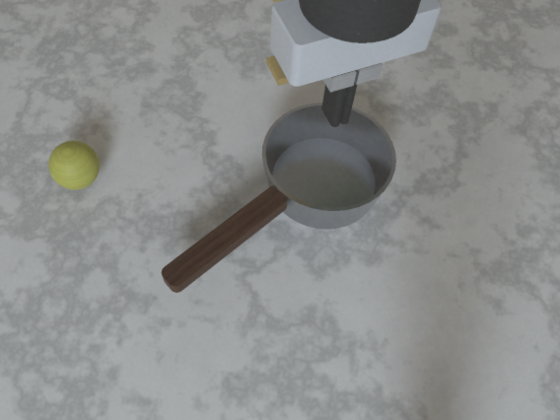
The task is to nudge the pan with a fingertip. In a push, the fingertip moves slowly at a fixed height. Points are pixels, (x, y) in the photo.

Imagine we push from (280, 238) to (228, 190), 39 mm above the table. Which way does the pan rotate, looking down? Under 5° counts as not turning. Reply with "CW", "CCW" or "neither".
CW
